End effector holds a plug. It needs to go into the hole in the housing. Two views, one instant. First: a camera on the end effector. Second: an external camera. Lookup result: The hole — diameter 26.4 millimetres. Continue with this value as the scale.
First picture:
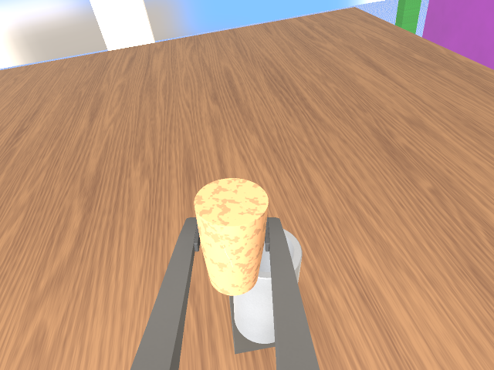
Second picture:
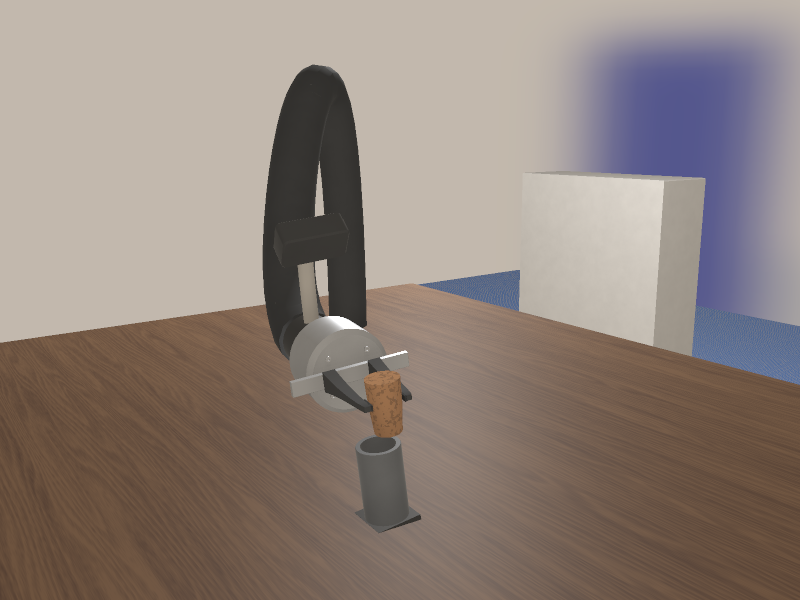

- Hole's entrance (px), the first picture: x=266, y=249
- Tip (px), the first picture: x=233, y=274
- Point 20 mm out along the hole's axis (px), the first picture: x=268, y=219
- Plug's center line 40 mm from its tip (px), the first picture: x=231, y=206
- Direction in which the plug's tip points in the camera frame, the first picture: [0.00, 0.79, 0.61]
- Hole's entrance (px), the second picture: x=378, y=444
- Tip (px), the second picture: x=388, y=431
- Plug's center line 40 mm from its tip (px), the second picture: x=382, y=381
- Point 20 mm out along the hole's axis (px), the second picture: x=374, y=419
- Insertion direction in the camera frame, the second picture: [0.11, 0.95, 0.28]
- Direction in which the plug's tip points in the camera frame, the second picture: [0.11, 0.95, 0.28]
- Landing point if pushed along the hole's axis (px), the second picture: x=388, y=431
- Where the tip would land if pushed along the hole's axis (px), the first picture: x=233, y=274
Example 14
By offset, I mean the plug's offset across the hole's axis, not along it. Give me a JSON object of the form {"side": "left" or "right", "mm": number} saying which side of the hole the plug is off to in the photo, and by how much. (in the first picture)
{"side": "left", "mm": 15}
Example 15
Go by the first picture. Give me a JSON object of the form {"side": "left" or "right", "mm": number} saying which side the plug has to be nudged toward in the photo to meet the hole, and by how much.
{"side": "right", "mm": 15}
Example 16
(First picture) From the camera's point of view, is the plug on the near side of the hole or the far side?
The near side.
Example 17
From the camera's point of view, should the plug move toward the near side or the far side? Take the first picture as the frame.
Toward the far side.
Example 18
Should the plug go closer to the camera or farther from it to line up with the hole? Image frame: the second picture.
Closer
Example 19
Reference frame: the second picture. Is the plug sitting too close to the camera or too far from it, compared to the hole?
Too far
